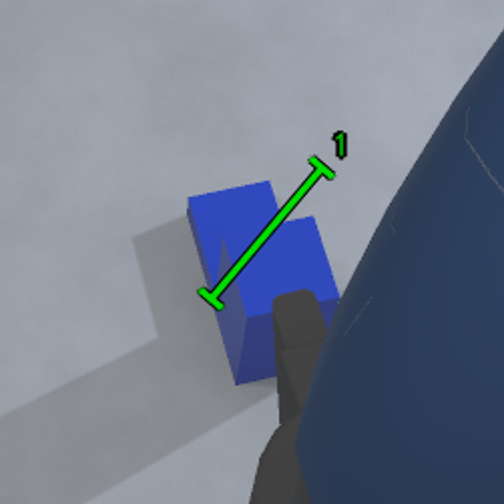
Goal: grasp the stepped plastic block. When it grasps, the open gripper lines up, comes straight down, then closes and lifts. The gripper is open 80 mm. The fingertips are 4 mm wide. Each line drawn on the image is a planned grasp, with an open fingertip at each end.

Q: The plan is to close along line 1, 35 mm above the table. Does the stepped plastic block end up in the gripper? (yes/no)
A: no
